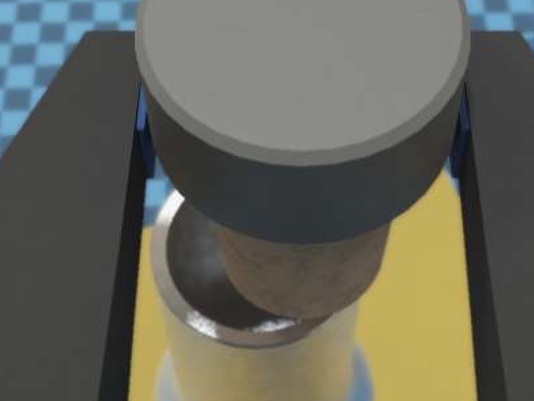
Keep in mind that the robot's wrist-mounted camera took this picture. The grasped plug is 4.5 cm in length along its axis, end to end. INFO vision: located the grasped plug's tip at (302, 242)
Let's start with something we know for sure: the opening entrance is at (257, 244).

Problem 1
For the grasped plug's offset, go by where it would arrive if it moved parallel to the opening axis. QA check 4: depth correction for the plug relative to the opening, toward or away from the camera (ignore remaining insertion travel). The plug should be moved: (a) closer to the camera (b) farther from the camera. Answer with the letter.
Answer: b
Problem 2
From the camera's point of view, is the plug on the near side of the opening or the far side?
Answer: The near side.
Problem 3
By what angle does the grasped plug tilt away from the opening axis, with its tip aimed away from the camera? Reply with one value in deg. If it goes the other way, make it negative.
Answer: -2
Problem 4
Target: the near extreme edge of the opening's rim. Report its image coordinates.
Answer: (257, 331)
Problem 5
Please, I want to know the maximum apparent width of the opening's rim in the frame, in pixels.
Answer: 183 px
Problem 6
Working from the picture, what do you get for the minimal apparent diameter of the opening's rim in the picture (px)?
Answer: 165 px
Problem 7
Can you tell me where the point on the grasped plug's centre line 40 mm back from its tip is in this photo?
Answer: (302, 51)
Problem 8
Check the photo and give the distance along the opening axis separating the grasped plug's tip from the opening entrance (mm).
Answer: 5.0 mm
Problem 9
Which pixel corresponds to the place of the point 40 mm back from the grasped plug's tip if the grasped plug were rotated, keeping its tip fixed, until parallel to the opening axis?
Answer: (307, 64)
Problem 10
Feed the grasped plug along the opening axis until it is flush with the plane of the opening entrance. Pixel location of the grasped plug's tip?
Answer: (302, 259)
